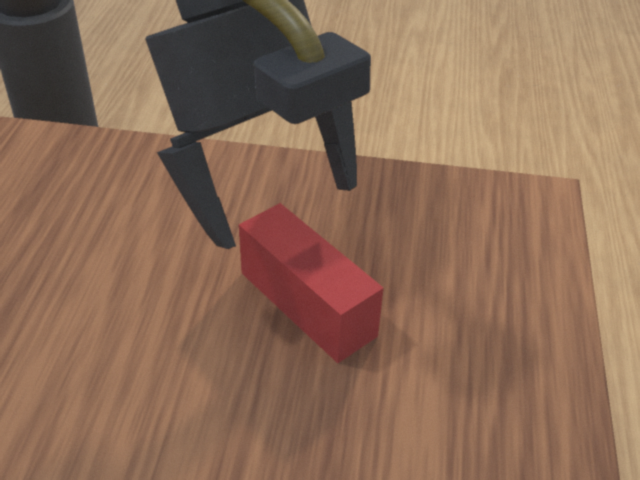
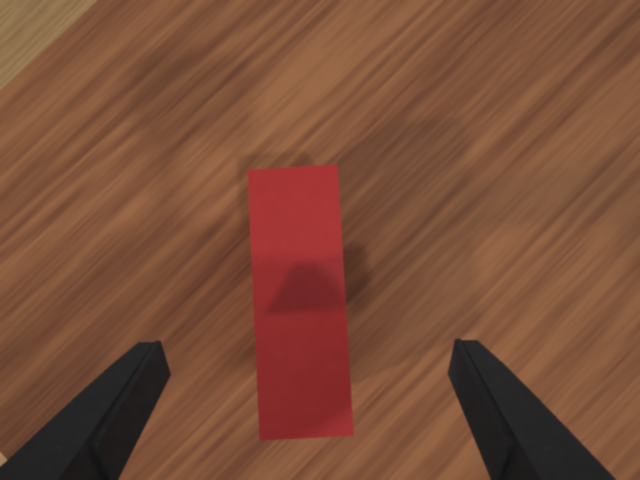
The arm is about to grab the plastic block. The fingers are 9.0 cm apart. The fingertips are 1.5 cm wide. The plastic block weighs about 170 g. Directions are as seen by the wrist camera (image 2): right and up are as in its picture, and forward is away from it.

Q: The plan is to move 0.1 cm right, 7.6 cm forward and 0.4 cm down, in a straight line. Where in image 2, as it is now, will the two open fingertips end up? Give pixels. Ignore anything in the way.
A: [232, 316] and [398, 315]

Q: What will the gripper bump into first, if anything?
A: The table

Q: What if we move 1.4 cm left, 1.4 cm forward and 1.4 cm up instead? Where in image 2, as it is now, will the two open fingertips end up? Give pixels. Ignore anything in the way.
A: [146, 305] and [396, 303]

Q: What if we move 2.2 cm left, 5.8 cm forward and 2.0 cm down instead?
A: [175, 356] and [358, 355]

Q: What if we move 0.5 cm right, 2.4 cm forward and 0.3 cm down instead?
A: [207, 344] and [439, 343]

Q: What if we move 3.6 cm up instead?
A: [166, 243] and [450, 240]

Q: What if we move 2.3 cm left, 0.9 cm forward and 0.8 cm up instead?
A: [111, 325] and [372, 323]
